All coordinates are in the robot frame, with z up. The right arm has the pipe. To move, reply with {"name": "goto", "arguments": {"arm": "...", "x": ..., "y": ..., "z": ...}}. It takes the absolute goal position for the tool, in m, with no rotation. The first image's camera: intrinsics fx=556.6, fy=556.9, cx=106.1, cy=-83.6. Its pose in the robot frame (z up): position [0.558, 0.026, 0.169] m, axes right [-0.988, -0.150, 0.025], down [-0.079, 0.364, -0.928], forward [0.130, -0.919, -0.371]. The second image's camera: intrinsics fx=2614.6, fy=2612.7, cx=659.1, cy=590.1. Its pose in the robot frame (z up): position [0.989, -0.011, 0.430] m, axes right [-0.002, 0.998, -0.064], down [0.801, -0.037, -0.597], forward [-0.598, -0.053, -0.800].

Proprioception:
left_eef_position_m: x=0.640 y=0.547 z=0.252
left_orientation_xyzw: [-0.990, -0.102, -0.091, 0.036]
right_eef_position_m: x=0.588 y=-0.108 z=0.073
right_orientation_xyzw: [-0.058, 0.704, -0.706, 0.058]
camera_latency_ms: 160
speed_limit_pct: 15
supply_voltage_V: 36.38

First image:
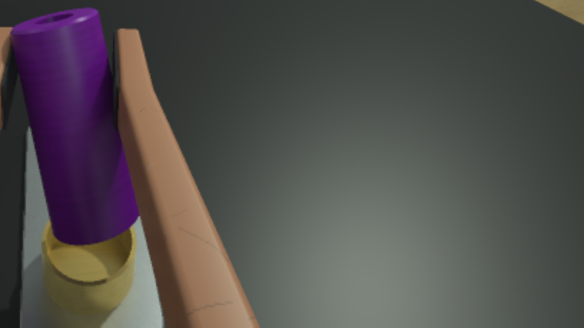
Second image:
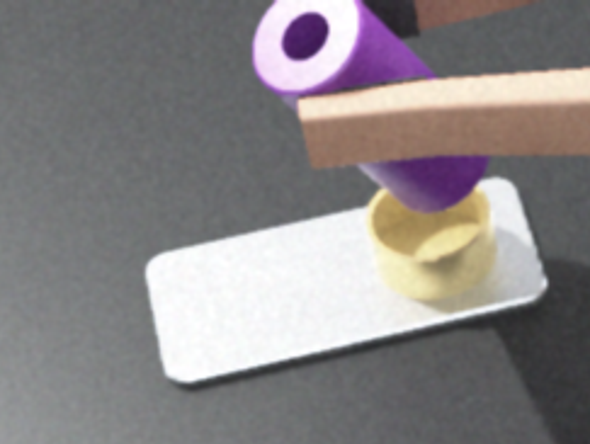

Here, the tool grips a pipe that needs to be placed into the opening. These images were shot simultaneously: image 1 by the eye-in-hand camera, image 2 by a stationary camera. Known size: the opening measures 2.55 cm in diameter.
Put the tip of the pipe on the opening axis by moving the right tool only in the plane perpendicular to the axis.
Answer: {"name": "goto", "arguments": {"arm": "right", "x": 0.591, "y": -0.112, "z": 0.073}}
